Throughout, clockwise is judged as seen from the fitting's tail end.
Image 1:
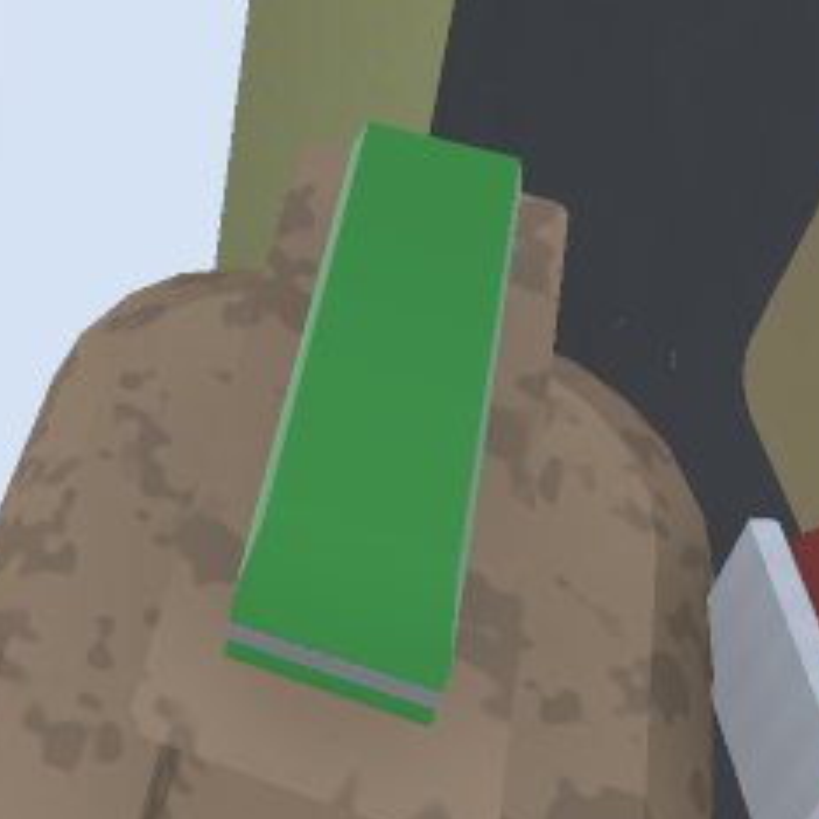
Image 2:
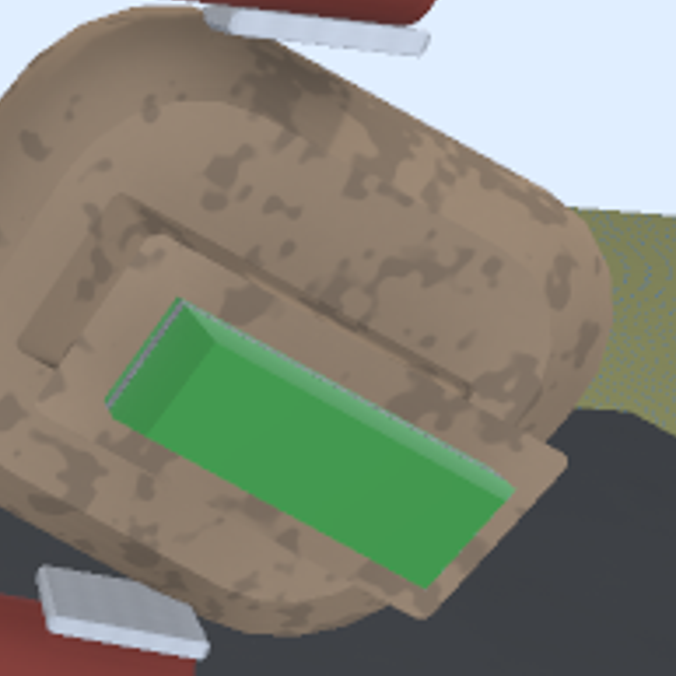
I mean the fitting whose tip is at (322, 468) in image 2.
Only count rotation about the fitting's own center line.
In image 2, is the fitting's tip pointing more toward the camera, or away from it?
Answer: Toward

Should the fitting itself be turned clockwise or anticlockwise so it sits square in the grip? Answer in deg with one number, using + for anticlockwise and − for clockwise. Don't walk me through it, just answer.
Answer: -19.4
